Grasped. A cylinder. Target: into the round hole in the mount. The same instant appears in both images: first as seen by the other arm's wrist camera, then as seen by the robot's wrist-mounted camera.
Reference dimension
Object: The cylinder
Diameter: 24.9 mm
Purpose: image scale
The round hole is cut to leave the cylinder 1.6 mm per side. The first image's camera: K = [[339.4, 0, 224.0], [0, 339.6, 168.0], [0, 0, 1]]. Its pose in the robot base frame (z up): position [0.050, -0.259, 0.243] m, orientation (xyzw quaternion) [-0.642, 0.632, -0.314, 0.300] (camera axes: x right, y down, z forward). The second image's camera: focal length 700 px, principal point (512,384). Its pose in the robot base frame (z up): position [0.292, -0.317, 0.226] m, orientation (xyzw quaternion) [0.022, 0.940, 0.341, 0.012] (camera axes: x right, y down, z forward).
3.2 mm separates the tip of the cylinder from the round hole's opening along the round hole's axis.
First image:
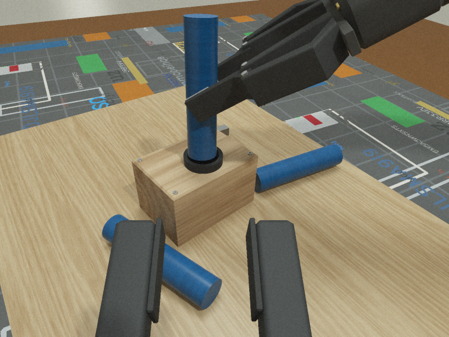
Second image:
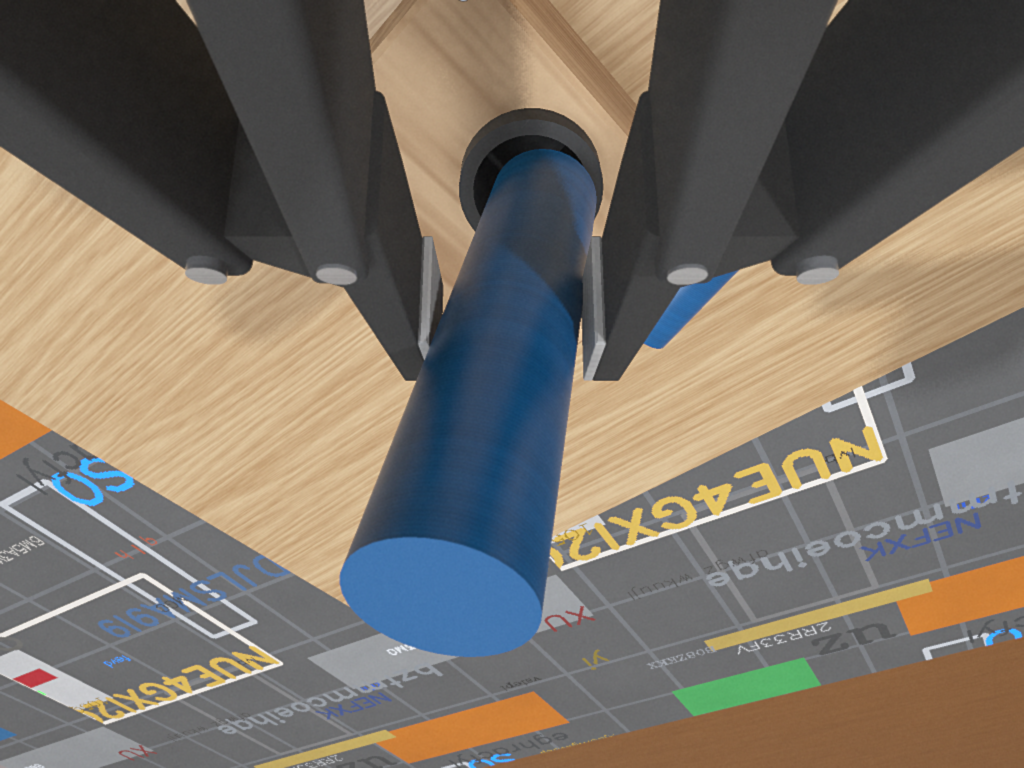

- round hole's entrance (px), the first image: (203,154)
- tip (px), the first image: (202,153)
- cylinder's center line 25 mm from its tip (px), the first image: (201,127)
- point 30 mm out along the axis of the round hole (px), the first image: (202,125)
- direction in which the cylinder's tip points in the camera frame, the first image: [-0.02, 0.86, 0.50]
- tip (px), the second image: (544,200)
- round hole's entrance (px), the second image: (530,192)
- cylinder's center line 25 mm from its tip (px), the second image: (530,252)
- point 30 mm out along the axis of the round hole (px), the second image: (532,254)
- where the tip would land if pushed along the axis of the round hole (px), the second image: (543,194)
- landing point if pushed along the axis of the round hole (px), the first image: (202,156)
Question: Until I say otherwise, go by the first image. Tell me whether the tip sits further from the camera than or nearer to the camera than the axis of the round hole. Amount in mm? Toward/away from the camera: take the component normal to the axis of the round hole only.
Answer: 3.1 mm nearer
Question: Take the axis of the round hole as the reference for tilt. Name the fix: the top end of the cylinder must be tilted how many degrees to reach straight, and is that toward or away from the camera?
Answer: 8 degrees toward the camera
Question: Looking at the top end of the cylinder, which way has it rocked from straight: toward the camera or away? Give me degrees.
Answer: Away from the camera, 8°
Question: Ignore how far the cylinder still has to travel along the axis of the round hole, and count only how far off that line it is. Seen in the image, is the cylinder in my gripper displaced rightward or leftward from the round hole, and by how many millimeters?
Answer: Leftward, 0.9 mm
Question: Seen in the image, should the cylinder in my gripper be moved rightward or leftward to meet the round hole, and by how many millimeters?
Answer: Rightward, 0.9 mm
